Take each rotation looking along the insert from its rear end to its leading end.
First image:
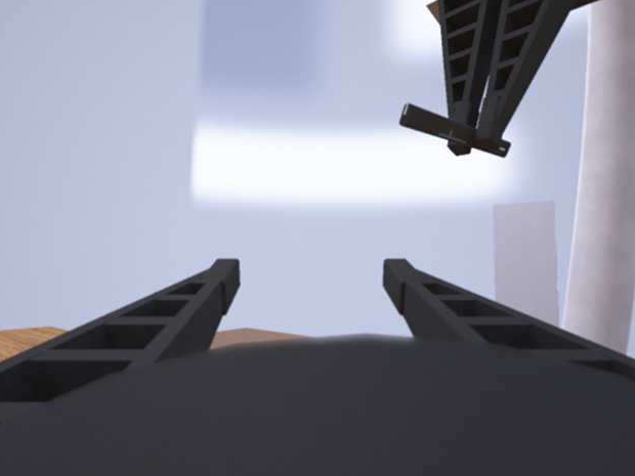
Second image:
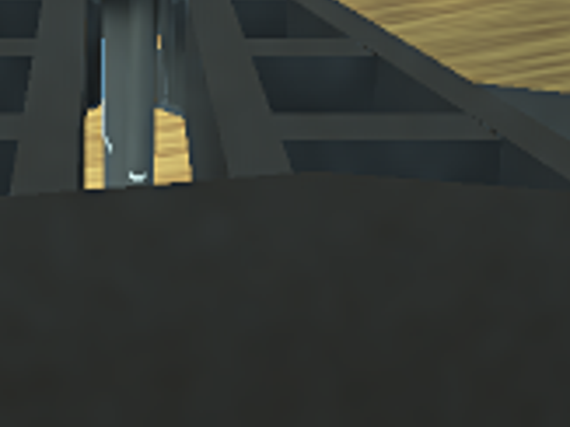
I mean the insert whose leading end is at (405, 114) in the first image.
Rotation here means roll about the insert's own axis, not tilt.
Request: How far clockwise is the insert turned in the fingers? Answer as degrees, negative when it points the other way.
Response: -22
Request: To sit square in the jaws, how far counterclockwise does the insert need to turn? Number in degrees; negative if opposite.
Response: -22
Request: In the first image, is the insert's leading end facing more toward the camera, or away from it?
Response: Toward
